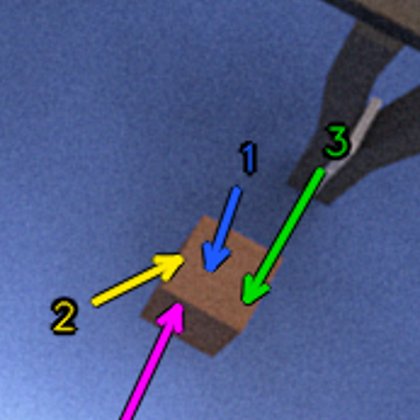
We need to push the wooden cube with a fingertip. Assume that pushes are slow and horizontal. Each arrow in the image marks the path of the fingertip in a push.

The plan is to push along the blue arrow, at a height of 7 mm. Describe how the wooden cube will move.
It slides along with almost no turn.
